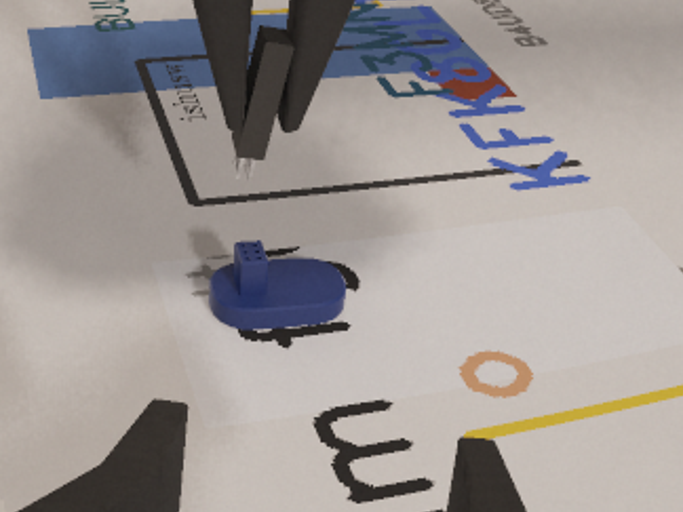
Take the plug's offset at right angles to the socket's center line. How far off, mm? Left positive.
3 mm

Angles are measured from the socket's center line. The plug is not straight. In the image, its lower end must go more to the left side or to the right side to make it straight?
right

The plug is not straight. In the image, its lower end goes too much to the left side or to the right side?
left
